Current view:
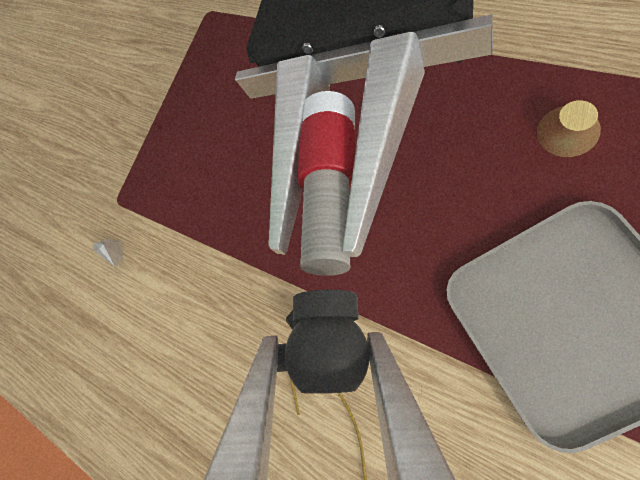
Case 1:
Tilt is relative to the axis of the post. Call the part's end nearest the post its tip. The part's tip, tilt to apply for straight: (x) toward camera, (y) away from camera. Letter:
y
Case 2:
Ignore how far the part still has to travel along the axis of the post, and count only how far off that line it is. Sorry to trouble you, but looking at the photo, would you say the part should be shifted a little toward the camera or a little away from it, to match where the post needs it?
away
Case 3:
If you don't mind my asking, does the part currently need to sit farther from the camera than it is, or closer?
farther
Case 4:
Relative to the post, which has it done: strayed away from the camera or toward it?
toward
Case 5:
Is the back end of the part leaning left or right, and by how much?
Right, 3°
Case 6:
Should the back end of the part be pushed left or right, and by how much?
Left, 3°
